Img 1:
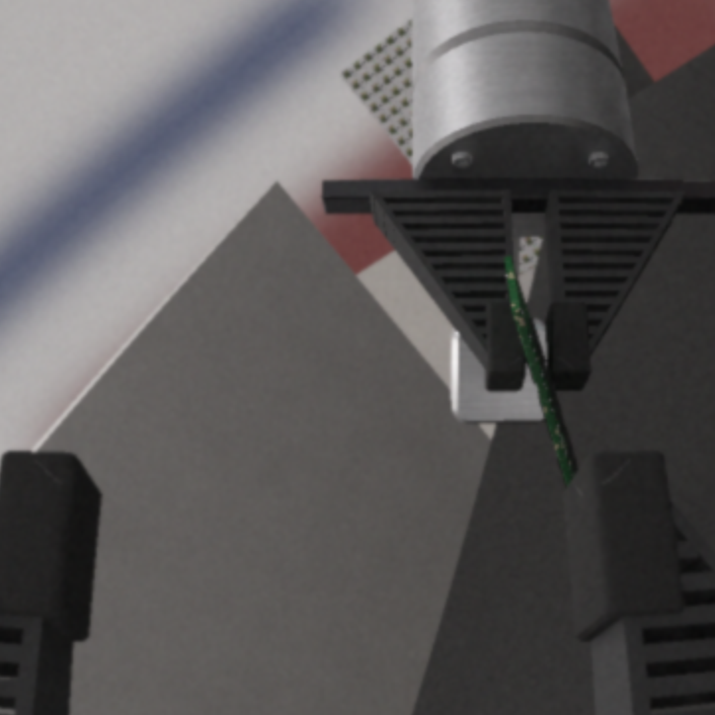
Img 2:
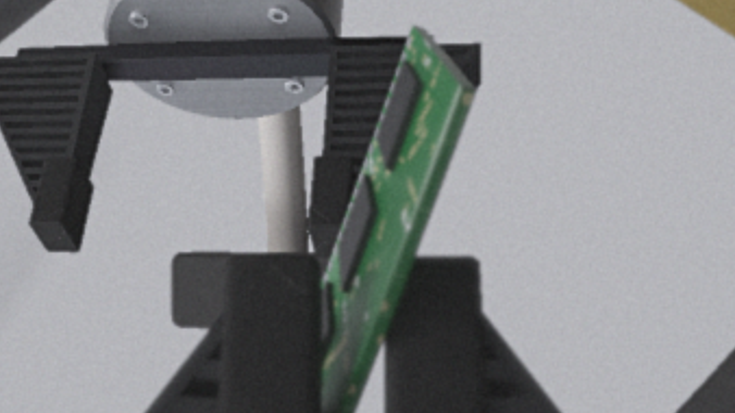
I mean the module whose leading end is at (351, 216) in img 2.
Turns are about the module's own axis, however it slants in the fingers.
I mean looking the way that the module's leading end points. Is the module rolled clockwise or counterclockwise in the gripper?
Clockwise
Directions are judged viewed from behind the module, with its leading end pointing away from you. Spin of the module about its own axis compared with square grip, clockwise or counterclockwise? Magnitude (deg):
Clockwise, 19°
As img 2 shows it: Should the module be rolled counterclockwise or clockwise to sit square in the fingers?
Counterclockwise
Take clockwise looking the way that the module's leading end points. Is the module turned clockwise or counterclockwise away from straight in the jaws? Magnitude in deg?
Clockwise, 19°
